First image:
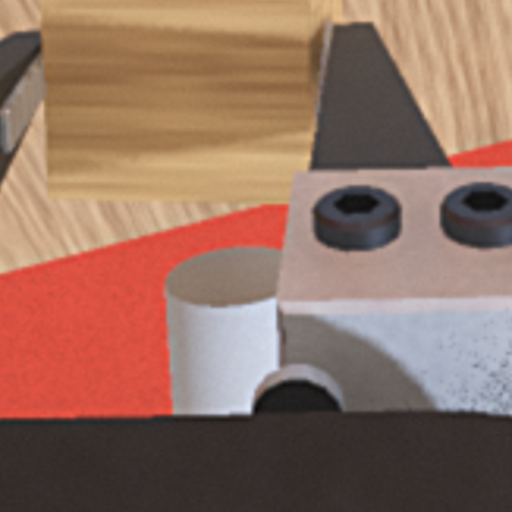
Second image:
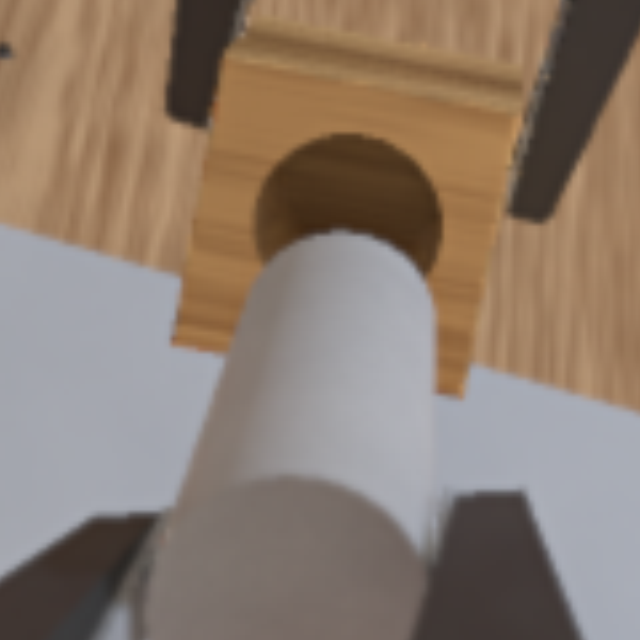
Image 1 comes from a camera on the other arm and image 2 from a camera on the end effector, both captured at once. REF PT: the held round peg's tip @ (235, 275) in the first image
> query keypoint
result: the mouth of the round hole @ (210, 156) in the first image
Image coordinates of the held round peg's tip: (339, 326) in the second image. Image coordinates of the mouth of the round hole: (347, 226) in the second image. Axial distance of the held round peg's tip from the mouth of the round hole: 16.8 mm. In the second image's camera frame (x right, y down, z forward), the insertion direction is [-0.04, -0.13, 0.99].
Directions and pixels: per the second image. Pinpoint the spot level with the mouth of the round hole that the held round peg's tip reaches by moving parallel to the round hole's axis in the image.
(354, 279)

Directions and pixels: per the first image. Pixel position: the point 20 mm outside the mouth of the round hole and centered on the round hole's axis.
(214, 320)

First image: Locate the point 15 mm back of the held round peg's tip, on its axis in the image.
(242, 393)

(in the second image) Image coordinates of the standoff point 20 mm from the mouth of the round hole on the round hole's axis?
(329, 277)

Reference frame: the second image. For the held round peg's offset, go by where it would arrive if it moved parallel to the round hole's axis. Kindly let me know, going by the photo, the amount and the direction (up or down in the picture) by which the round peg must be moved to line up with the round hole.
Up, 5.3 mm

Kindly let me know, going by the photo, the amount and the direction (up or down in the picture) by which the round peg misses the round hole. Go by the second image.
Down, 5.3 mm

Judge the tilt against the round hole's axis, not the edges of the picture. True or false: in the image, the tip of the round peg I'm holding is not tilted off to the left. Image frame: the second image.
False

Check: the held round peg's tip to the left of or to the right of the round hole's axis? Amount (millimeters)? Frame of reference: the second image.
right, 0.5 mm

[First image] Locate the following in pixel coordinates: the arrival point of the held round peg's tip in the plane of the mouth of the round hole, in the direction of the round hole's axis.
(231, 141)

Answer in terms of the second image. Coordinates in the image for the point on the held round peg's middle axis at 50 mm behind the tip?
(304, 524)
